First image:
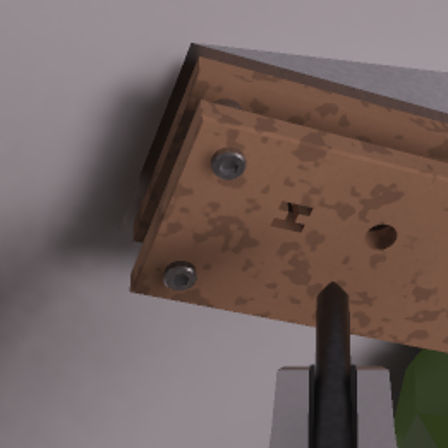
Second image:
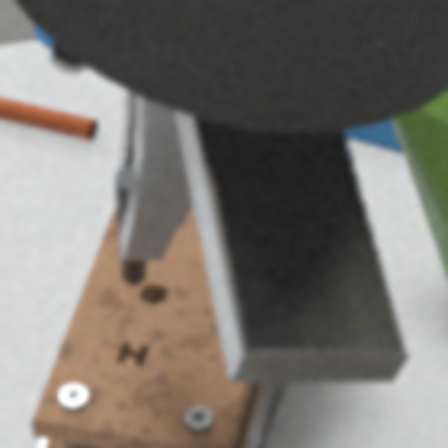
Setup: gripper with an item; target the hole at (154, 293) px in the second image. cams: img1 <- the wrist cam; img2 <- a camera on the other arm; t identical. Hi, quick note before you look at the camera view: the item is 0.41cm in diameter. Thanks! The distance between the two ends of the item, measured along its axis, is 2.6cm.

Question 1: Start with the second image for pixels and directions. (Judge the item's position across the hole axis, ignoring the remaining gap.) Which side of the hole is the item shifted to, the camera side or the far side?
The camera side, 9 mm.
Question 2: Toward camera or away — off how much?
9 mm toward the camera.
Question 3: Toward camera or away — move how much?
9 mm away from the camera.
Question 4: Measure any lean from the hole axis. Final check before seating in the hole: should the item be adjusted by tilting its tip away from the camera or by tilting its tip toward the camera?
It should be adjusted by tilting its tip 8° toward the camera.
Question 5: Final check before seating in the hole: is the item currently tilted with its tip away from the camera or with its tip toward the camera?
It is tilted with its tip 8° away from the camera.
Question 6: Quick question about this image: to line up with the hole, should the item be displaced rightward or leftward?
It should be displaced rightward.
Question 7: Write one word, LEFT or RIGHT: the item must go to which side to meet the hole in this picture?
RIGHT
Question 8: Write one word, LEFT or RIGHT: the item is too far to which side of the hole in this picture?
LEFT
